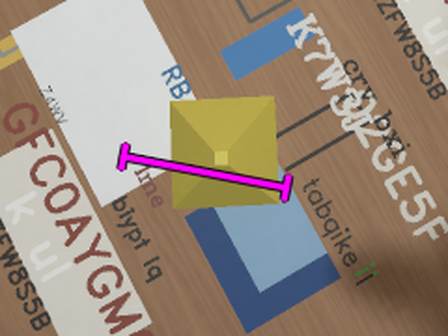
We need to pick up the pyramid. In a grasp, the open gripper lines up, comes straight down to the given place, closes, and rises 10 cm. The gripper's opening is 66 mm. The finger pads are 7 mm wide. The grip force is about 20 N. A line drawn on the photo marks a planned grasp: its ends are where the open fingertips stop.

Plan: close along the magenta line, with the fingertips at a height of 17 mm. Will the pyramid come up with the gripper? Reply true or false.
false
